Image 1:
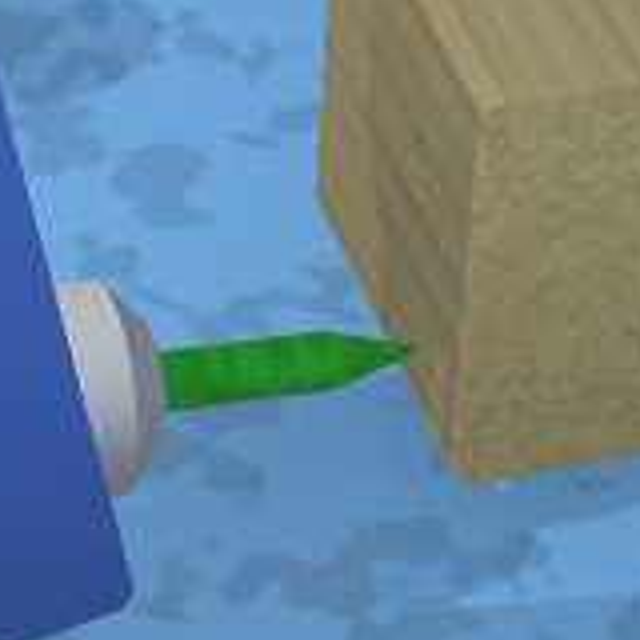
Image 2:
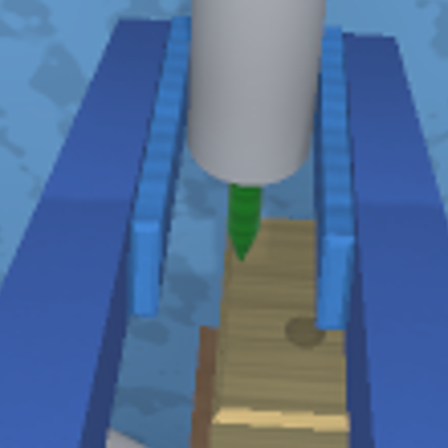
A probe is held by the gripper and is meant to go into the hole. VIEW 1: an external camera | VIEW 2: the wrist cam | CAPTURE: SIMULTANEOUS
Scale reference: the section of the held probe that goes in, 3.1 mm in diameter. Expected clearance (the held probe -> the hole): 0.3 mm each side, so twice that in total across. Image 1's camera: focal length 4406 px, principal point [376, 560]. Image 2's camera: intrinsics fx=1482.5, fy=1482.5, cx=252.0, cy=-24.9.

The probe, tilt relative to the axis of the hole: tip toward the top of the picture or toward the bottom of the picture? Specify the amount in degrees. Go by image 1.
down, 3°
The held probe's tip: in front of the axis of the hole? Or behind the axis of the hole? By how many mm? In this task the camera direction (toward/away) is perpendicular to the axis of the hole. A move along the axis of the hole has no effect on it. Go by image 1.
in front, 0.5 mm
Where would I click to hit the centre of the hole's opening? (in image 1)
[421, 169]
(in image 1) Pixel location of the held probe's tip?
[414, 349]
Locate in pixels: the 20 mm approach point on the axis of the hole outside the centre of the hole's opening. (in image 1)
[36, 232]
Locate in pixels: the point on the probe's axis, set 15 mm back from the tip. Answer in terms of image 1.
[126, 386]
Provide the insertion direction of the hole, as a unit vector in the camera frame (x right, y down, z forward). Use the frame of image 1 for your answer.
[0.95, -0.18, 0.26]
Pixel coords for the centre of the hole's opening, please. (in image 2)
[305, 331]
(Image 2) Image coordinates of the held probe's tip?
[240, 260]
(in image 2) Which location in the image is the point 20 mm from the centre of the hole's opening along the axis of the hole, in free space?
[320, 170]
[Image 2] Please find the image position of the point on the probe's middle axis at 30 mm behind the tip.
[257, 16]
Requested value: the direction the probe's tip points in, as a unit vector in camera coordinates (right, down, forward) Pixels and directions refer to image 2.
[-0.05, 0.78, 0.63]
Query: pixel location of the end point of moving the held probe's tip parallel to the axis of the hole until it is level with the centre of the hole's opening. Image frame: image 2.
[240, 275]
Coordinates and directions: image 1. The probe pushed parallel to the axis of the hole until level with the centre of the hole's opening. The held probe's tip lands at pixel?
[453, 342]
